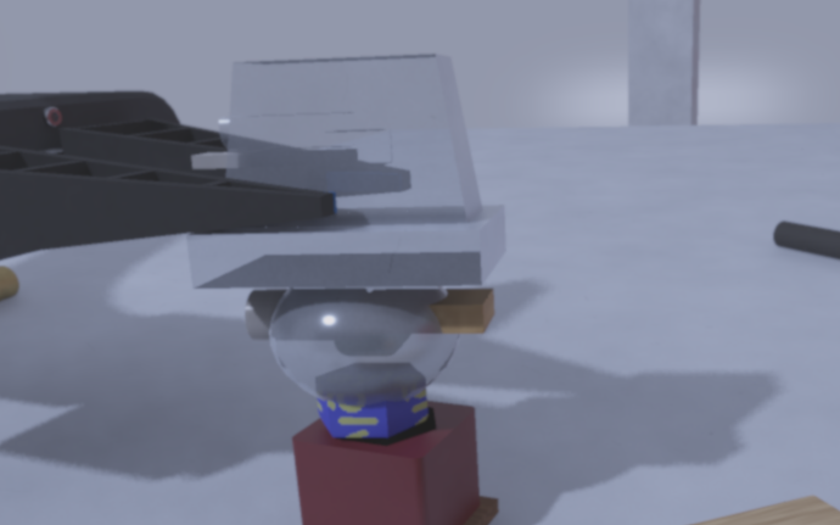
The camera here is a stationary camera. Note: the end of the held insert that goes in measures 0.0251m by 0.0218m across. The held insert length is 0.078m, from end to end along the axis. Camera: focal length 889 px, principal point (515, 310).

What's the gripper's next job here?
Tilt the held insert's upper end 2.7 deg toward the viewer, pivoting on its lower end. Twist it 15.2 deg clockwise, as seen from its upper end. Shift the held insert 0.28 cm to the right and 0.06 cm away from the viewer. Then guide it straight in.
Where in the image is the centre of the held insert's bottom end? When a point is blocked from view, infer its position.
(373, 419)
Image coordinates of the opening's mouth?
(386, 422)
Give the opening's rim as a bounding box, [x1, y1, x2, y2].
[335, 402, 436, 445]
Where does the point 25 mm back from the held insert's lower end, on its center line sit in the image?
(364, 311)
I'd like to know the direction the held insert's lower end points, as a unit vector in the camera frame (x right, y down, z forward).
[0.04, 0.97, 0.24]
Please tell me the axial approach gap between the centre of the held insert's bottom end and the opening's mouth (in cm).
0.12
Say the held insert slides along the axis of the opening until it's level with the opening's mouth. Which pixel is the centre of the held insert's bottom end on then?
(373, 424)
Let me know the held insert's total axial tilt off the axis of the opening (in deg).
2.7
